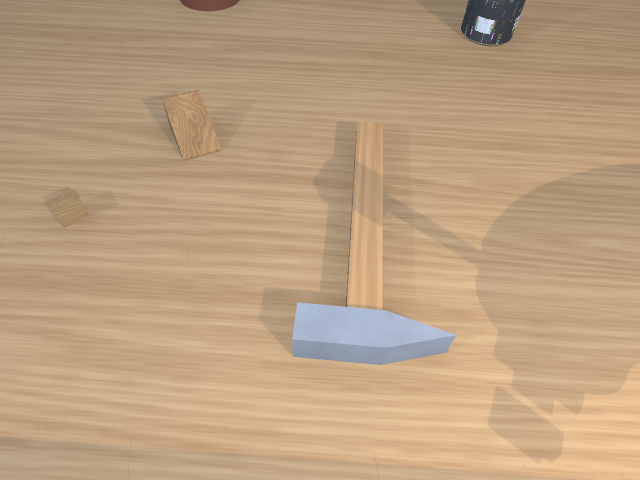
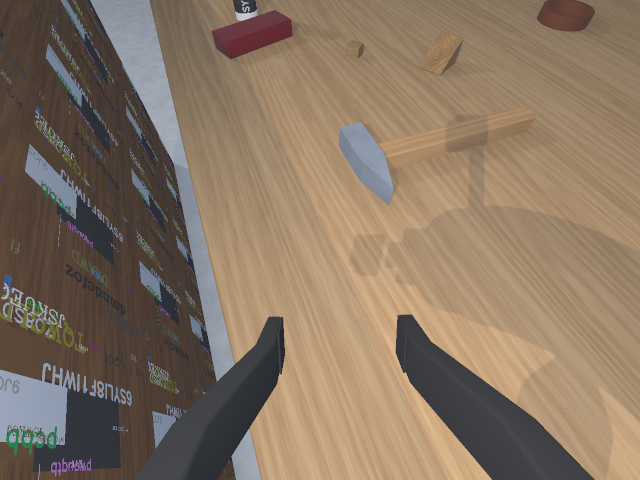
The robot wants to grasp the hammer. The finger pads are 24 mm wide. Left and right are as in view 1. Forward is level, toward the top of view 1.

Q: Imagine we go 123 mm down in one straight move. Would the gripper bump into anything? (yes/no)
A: yes
